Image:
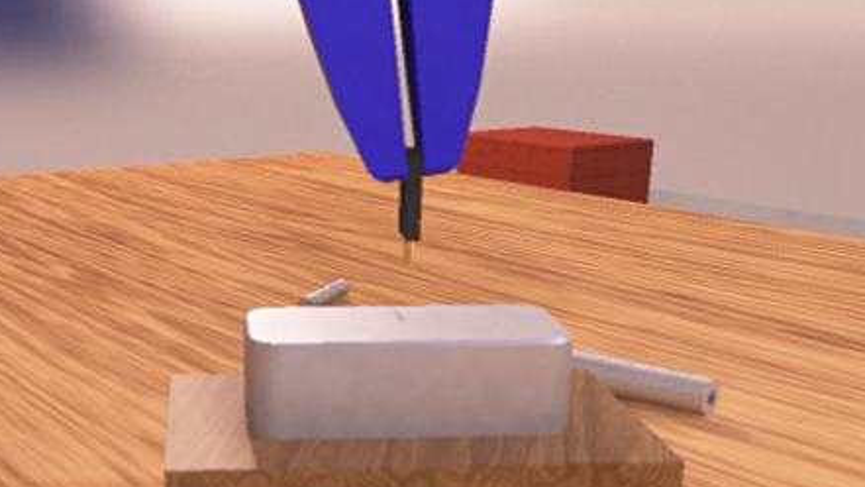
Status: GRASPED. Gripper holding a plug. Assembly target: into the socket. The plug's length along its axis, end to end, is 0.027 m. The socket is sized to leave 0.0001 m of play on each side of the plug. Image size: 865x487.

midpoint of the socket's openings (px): (399, 317)
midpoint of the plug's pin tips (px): (407, 263)
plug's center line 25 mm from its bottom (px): (411, 159)
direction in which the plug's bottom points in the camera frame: [0.01, 0.94, 0.33]
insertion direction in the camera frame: [0.01, 0.94, 0.33]
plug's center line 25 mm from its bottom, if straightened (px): (411, 159)

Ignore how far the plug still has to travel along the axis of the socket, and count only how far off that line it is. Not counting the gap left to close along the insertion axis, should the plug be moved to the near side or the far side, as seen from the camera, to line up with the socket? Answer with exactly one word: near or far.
far

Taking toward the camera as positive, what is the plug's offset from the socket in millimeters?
11 mm

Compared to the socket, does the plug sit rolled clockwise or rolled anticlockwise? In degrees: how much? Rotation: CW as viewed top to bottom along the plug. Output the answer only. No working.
clockwise, 1.1°

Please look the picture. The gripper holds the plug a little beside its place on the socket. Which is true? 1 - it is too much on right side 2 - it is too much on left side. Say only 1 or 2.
1

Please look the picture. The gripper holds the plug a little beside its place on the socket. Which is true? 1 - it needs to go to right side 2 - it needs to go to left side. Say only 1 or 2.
2
